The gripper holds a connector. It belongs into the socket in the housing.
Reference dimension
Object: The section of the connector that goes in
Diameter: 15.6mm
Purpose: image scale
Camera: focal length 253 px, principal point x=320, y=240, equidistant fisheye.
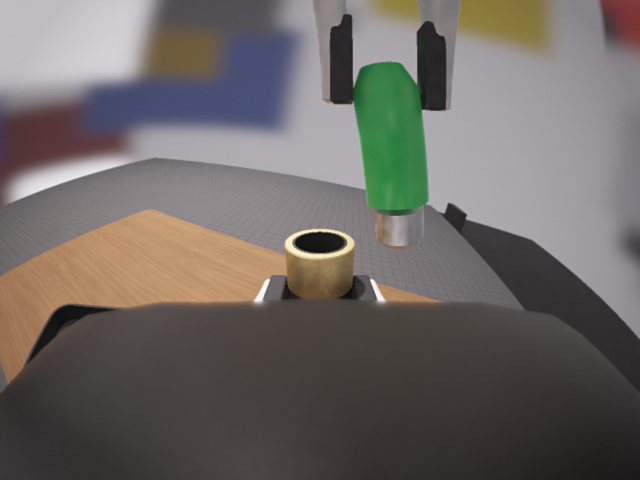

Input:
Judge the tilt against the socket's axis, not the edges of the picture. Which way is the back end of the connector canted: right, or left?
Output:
It's canted left.

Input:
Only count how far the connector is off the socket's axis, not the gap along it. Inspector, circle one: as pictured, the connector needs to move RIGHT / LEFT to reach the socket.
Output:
Left
